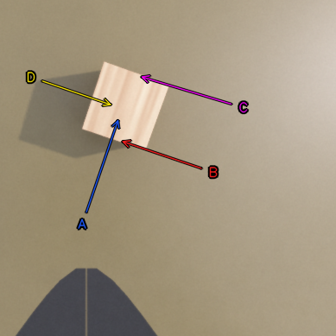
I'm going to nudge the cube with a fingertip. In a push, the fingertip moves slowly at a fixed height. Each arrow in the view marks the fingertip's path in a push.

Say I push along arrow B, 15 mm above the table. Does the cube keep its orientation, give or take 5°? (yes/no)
no

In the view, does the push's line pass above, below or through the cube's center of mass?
Below it

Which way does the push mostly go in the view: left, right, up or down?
left

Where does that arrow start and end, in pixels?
From (201, 168) to (122, 141)
